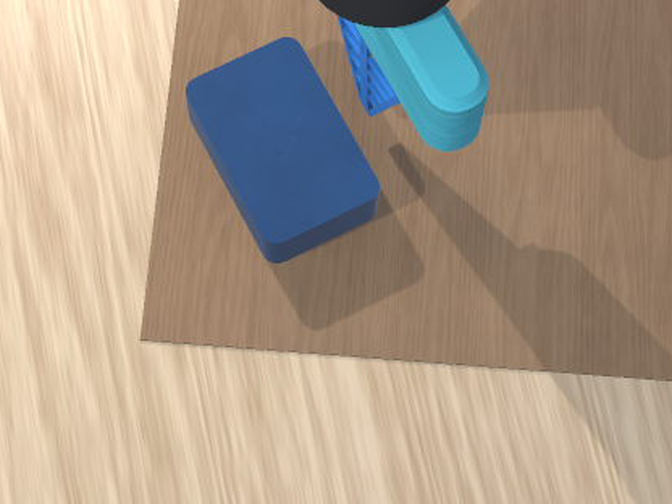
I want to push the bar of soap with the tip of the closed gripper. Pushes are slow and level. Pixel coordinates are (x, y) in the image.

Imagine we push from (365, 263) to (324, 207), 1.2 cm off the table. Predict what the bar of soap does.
It slides along with almost no turn.
